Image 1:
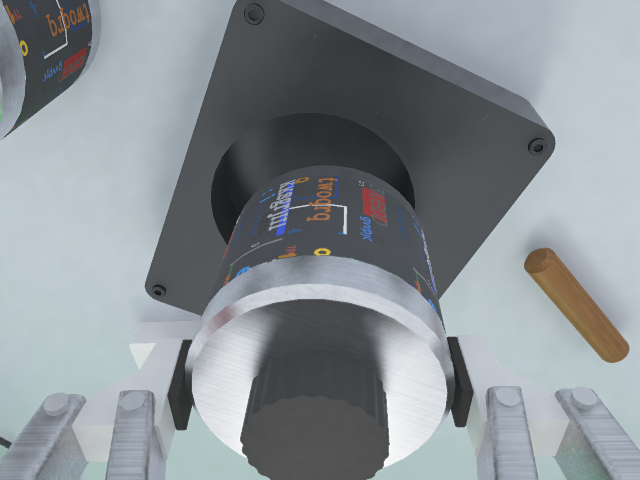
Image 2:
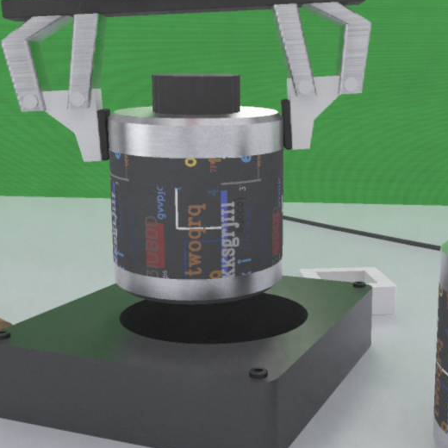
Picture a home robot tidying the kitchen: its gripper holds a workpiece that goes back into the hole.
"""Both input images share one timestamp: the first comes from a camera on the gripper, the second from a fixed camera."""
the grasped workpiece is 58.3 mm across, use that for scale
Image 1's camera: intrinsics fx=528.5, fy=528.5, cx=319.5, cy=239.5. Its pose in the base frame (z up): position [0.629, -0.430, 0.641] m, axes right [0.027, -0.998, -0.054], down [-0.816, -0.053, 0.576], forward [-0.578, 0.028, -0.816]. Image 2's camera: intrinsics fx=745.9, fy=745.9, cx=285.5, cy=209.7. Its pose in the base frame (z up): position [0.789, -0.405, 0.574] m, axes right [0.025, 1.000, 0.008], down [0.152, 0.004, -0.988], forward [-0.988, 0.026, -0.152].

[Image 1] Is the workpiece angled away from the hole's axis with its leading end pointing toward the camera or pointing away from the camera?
away
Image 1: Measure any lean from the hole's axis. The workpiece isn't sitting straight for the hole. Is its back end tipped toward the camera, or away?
Toward
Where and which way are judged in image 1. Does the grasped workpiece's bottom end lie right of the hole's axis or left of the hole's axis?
right
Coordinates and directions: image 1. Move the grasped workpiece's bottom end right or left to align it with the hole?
left
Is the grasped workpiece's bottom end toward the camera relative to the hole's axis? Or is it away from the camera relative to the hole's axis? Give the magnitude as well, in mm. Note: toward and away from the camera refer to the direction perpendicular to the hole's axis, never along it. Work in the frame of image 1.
away, 7.4 mm
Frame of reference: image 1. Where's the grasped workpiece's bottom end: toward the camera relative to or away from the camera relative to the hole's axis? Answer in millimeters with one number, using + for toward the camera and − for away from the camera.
-7.4
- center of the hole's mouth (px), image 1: [312, 210]
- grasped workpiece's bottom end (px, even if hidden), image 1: [328, 250]
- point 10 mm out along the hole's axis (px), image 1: [309, 227]
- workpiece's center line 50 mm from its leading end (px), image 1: [320, 369]
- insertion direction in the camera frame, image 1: [0.05, -0.58, 0.82]
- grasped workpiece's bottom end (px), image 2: [199, 278]
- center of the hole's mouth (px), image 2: [214, 313]
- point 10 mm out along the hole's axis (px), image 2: [214, 285]
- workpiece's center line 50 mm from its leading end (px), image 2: [197, 136]
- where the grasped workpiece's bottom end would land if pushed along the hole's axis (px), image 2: [199, 307]
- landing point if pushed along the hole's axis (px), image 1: [329, 231]
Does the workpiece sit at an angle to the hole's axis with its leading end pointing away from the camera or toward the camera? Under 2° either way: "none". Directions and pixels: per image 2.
away
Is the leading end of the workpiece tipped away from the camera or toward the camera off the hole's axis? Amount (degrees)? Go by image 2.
away, 3°
